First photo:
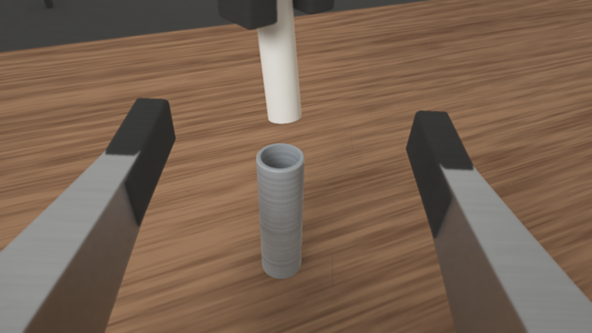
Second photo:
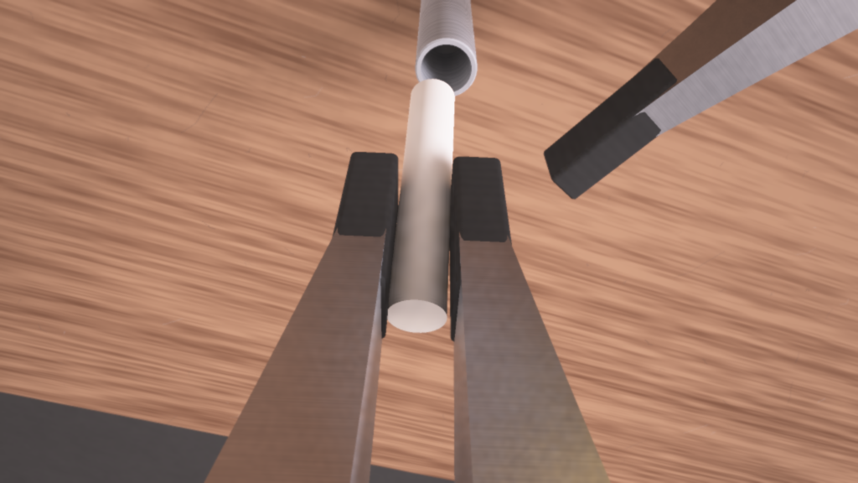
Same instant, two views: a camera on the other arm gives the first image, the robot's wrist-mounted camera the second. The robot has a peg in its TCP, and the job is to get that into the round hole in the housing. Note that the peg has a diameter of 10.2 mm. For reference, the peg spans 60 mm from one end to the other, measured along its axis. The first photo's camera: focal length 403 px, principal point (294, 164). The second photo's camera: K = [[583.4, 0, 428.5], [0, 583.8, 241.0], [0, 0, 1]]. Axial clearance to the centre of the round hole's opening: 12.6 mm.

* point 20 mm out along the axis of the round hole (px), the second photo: (446, 107)
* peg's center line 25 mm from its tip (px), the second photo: (427, 171)
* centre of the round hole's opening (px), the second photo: (446, 69)
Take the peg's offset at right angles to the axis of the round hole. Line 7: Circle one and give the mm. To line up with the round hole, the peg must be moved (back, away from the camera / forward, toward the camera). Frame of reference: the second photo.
Forward, toward the camera, 1 mm
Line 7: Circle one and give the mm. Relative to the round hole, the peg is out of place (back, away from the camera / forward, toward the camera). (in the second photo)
Back, away from the camera, 1 mm
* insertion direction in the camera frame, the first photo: [-0.01, 0.79, 0.61]
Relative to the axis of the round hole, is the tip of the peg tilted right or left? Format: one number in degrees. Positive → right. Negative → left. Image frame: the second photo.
2
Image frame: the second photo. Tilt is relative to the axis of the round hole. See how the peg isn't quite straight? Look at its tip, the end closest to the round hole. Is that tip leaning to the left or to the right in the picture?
Right
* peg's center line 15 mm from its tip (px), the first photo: (279, 68)
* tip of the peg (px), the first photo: (284, 116)
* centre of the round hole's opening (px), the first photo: (280, 156)
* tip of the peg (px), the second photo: (432, 97)
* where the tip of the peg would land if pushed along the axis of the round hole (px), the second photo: (433, 74)
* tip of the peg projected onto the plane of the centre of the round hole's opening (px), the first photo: (285, 150)
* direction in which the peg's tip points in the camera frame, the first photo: [0.08, 0.87, 0.48]
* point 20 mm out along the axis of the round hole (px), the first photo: (279, 100)
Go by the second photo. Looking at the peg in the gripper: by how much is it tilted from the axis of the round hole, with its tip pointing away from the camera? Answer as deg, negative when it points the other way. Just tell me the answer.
-10
